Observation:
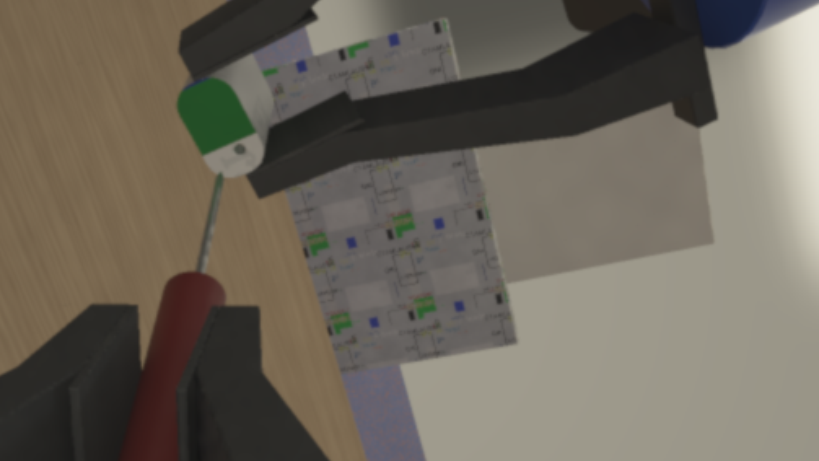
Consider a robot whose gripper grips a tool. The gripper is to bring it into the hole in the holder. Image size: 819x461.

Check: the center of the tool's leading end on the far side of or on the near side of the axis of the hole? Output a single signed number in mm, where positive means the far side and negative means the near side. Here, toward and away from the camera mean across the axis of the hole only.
+1.1
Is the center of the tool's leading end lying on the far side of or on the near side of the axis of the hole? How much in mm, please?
1.1 mm to the far side
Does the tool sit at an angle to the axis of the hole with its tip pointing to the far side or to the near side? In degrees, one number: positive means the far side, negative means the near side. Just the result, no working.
-5
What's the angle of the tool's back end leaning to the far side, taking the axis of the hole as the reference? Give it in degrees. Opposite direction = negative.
+5
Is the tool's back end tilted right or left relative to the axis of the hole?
right
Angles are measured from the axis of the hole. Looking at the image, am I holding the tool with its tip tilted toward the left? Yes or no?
Yes
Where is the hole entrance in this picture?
(239,150)
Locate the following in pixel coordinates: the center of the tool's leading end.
(221,172)
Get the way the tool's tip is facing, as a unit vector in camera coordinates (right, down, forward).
[0.00, -0.61, 0.80]
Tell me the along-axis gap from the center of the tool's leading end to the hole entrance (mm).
10.9
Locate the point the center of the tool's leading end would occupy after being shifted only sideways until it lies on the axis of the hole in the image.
(234,170)
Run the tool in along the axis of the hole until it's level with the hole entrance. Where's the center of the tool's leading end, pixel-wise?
(227,151)
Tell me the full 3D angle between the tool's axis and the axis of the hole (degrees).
6
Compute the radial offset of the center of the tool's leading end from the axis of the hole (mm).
2.7
